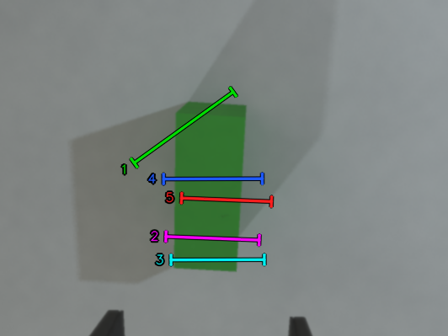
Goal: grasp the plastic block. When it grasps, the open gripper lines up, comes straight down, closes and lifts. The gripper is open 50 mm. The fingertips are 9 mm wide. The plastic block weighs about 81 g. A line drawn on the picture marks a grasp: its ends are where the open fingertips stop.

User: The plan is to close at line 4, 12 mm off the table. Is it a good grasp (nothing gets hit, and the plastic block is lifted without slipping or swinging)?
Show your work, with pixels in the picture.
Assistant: Open fingertips: (163, 179) and (262, 178)
Way in: clear.
The fingers overlap it by 30 mm from their tips.
Width at the pads: 29 mm
Once gripped, the pads press on it head-on.
Weight: about 81 g
Center of mass: (211, 183), 0 mm horizontally from the middle of where it's gripped
The pads can hold that.
Answer: Yes.
